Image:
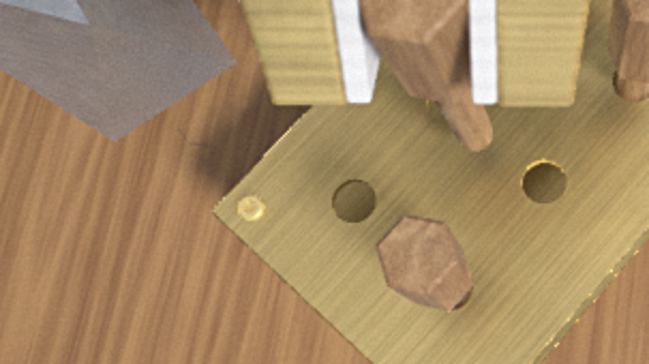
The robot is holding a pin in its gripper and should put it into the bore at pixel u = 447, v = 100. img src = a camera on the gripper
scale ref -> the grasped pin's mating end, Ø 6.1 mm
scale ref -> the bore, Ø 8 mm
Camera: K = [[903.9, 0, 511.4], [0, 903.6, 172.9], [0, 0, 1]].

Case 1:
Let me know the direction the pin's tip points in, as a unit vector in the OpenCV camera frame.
[0.06, 0.17, 0.98]
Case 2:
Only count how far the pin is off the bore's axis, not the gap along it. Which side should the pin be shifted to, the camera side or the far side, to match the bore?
The far side, 11 mm.
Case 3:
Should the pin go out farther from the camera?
Yes
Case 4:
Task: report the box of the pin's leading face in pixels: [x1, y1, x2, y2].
[456, 115, 492, 151]
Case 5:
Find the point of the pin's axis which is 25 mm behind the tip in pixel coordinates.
[457, 96]
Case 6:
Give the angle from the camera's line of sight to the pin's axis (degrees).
13
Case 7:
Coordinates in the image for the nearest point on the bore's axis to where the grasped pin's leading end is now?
[440, 80]
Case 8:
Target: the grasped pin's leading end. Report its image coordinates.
[474, 133]
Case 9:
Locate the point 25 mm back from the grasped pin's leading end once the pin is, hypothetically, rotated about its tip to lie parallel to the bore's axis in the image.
[458, 83]
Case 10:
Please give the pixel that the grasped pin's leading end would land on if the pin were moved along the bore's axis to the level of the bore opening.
[480, 150]
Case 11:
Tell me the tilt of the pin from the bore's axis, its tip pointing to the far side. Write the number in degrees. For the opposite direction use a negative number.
4
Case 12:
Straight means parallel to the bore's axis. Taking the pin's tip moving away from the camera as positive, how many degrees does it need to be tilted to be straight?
-4°
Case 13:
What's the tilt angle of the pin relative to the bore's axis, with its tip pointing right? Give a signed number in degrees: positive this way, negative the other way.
2
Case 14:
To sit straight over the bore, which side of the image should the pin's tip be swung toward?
Left
